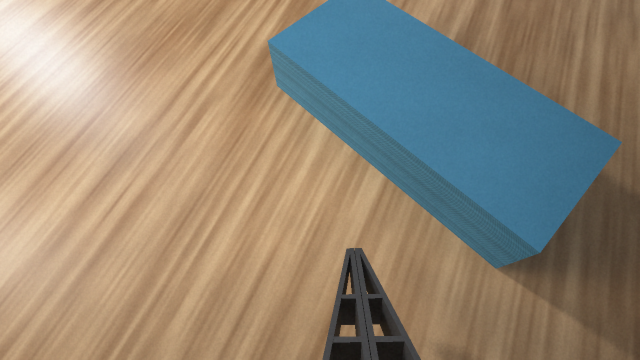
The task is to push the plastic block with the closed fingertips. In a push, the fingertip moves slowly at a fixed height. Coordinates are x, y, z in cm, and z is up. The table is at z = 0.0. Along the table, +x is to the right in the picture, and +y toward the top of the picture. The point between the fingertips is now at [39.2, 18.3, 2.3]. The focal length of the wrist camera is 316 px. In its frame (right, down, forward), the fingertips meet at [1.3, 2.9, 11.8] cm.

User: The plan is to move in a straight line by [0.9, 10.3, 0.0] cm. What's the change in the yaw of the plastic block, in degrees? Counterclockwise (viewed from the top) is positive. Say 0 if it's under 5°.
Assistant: -25
